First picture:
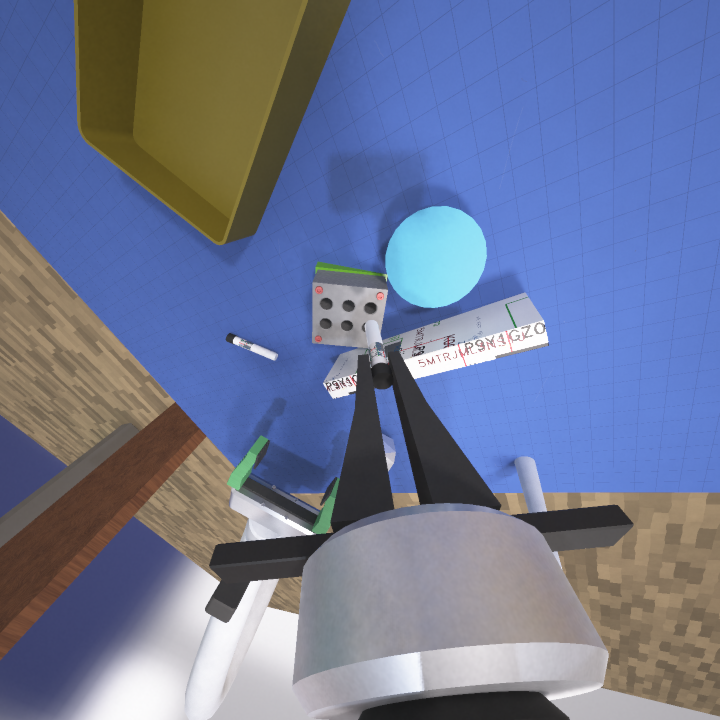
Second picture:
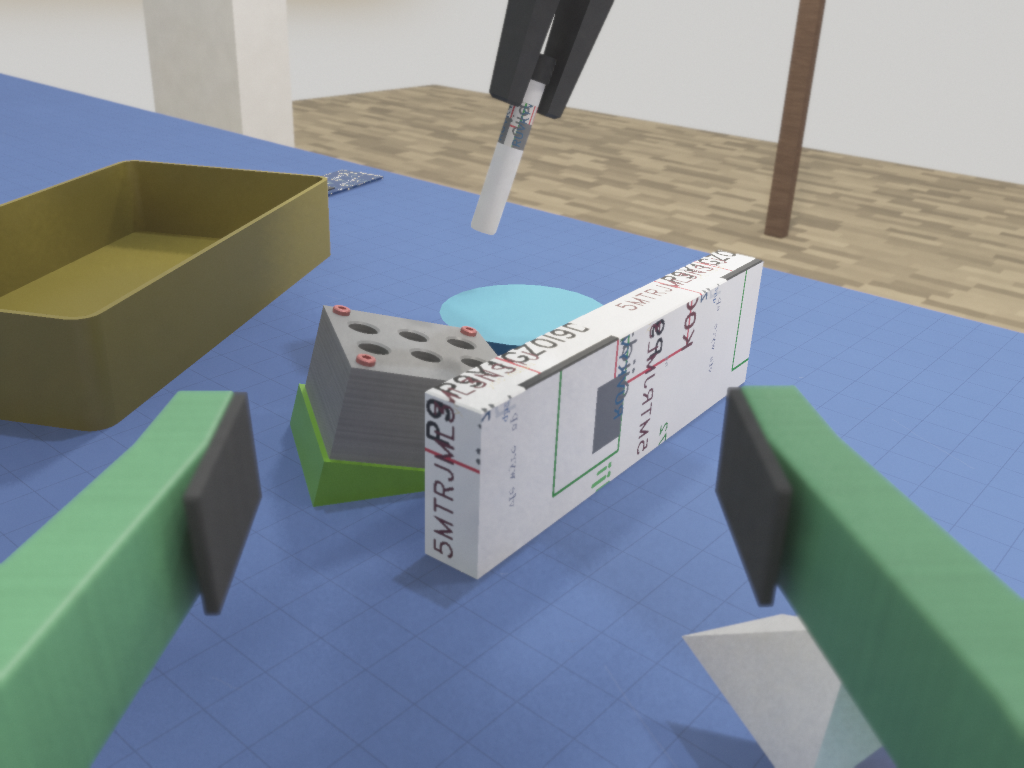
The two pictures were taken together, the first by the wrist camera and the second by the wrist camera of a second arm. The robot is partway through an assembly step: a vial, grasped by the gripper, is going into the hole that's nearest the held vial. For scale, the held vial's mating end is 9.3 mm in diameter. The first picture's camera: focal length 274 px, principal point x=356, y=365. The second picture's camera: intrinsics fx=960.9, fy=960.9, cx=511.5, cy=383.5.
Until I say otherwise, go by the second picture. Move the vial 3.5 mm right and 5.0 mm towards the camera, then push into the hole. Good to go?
No. Tilt the vial's rear end 2.8° left and 2.6° towards the camera, pivoting on its tip. Then make that move, and guide it straight in.
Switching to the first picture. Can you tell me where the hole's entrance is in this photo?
x=370, y=308
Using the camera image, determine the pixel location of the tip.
x=371, y=325
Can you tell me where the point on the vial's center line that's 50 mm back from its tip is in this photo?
x=379, y=367
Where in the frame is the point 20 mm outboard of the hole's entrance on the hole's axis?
x=371, y=319
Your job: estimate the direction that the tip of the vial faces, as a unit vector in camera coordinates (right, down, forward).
[-0.05, -0.58, 0.82]
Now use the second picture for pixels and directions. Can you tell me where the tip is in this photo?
x=482, y=230
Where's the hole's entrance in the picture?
x=461, y=342
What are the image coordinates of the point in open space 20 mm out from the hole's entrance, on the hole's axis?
x=475, y=291
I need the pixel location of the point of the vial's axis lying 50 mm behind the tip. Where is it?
x=529, y=90
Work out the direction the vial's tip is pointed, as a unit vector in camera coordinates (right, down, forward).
[-0.32, 0.90, 0.28]
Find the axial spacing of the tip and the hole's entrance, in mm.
40.5 mm
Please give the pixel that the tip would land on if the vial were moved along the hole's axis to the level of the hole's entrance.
x=453, y=336
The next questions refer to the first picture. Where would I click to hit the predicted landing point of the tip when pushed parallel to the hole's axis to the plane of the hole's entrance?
x=369, y=301
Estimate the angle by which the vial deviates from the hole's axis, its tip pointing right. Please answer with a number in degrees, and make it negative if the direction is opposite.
-3.8
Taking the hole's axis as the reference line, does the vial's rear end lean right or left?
right
